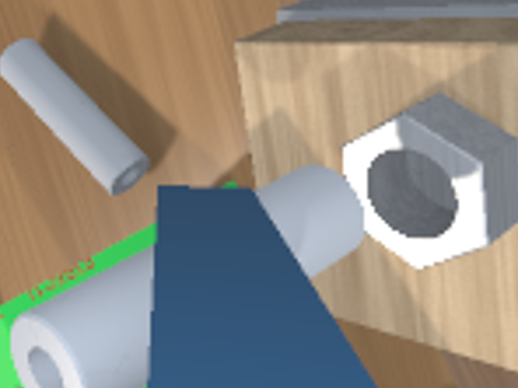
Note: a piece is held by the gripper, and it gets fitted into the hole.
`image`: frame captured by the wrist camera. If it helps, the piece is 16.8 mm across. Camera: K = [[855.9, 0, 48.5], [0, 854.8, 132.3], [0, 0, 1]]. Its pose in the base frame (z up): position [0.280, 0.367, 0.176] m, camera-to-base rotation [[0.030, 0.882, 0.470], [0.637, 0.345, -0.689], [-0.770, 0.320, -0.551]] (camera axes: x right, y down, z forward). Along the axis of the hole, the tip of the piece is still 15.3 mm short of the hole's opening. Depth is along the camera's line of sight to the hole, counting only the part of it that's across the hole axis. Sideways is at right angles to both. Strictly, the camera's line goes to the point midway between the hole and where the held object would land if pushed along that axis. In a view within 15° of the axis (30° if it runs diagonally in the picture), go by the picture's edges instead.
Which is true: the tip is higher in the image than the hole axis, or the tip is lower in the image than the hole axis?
higher

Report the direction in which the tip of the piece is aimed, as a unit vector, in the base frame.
[0.03, 0.00, -1.00]

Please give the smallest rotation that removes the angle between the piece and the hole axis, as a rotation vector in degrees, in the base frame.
[0, 1, 0]

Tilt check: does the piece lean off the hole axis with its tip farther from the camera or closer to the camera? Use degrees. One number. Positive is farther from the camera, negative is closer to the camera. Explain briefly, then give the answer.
If it were straight, the piece would be seen about 43° from end-on
It's seen about 42° from end-on
Its back end leans 43 - 42 = 1° closer to the camera, so its tip points farther from the camera
So: 1

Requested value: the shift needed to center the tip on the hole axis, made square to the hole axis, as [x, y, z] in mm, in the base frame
[-0.2, 7.4, 0.0]

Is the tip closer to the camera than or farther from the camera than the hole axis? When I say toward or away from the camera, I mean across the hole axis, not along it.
farther

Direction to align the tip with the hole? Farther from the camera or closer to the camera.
closer

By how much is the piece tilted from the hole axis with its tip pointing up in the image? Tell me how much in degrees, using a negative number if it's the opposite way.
-1

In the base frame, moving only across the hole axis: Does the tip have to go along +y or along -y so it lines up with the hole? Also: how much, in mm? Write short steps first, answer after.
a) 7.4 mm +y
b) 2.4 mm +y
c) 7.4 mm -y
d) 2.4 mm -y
Move down in the image ≈ 5.7 mm, along [0.61, 0.79, 0.00]
Move farther from the camera ≈ -4.7 mm, along [0.79, -0.61, 0.00]
y: 5.7 × 0.79 + -4.7 × -0.61 = 7.4 mm
So: a

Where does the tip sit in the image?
(322, 210)

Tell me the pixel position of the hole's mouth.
(409, 194)

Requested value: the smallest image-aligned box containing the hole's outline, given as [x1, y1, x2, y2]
[365, 148, 458, 239]

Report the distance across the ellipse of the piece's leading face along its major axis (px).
99 px

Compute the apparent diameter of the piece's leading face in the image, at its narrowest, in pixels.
73 px

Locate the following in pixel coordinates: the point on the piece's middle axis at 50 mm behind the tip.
(114, 332)

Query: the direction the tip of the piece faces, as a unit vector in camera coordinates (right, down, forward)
[0.77, -0.30, 0.56]

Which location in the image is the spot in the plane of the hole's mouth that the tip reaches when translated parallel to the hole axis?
(372, 179)

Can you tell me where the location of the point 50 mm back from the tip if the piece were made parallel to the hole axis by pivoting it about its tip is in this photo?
(114, 339)
